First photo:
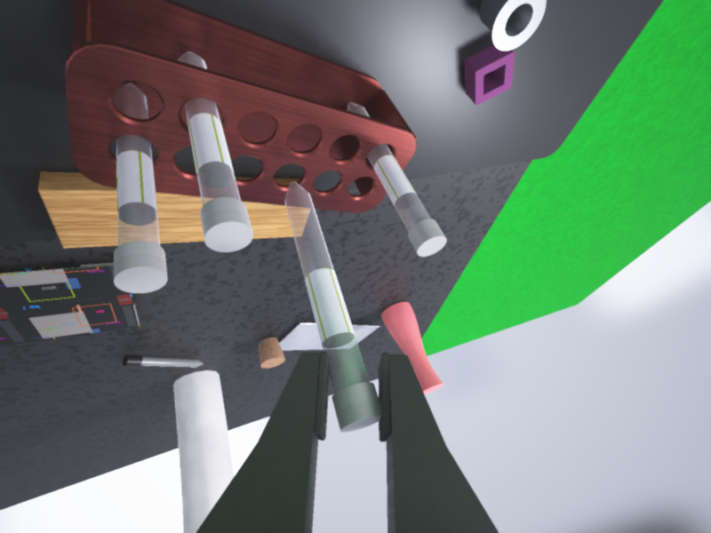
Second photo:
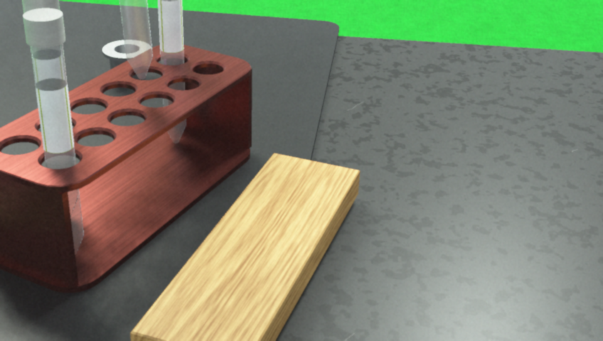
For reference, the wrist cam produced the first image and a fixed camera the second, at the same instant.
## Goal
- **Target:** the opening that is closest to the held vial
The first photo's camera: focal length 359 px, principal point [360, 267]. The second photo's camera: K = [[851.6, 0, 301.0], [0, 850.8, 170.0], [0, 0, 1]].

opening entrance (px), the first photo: [289, 177]
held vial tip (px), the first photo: [293, 183]
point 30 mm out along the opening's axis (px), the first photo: [307, 226]
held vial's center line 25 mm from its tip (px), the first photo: [305, 225]
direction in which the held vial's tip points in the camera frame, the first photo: [-0.29, -0.79, 0.53]
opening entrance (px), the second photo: [156, 99]
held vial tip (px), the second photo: [142, 77]
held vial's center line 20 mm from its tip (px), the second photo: [137, 34]
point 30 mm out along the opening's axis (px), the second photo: [153, 33]
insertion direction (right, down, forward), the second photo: [-0.04, 0.86, 0.50]
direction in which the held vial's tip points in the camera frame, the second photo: [0.00, 0.84, 0.55]
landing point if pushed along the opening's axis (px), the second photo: [143, 99]
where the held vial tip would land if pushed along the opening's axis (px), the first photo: [287, 168]

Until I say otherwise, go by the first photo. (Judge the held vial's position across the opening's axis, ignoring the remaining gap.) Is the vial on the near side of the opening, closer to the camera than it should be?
Yes

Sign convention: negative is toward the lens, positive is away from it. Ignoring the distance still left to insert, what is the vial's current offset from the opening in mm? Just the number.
-5.6

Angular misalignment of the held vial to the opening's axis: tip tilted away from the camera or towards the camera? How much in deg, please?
2° away

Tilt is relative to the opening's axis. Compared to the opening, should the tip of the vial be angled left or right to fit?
Left.

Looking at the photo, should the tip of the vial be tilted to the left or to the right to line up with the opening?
To the left.
